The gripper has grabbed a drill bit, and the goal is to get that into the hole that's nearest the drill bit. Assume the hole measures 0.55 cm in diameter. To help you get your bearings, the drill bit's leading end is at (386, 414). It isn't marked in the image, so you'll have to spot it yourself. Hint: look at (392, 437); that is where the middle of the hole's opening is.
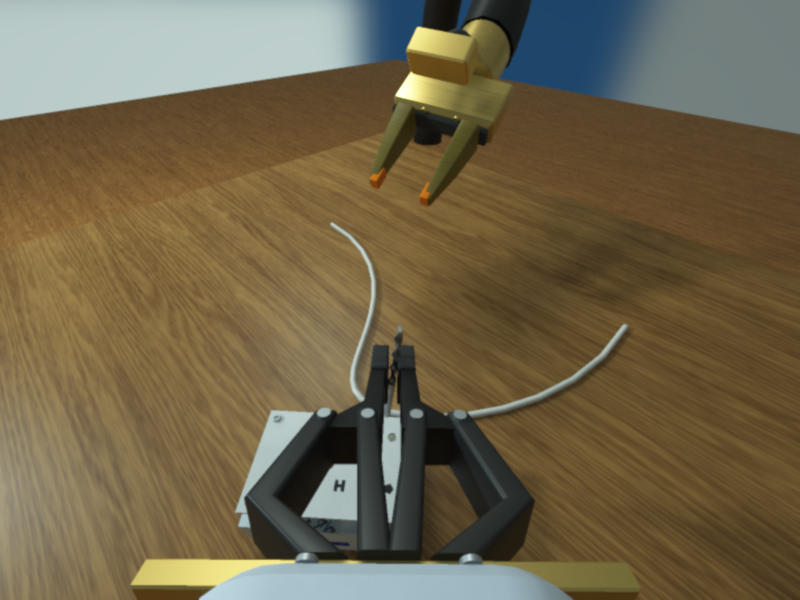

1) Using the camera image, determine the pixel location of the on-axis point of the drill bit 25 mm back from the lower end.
(390, 387)
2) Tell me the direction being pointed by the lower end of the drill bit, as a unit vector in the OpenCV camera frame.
[-0.11, 0.76, 0.64]
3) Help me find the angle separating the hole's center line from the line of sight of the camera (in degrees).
25
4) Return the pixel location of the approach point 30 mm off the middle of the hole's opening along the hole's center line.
(392, 412)
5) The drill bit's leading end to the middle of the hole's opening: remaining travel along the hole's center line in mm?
31.5 mm
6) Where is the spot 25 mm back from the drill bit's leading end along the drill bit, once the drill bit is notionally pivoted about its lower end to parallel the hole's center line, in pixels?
(386, 389)
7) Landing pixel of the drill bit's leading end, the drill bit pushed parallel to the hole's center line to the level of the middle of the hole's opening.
(387, 440)
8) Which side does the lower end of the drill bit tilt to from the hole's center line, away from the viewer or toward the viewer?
toward
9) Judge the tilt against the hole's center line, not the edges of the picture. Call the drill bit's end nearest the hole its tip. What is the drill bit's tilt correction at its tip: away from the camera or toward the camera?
The tip needs 3° away from the camera.
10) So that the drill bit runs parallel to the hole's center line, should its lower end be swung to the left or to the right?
right
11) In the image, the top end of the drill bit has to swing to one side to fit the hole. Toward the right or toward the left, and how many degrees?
Toward the left, 5°
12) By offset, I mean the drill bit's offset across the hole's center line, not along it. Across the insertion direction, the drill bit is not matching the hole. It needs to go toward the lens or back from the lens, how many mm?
Back from the lens, 2.0 mm.
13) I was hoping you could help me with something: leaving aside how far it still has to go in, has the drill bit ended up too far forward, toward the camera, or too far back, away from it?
forward
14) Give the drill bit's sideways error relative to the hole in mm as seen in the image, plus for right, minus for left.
-3.0 mm
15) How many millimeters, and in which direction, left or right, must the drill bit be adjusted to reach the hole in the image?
3.0 mm, right
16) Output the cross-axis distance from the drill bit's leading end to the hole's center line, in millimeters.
3.6
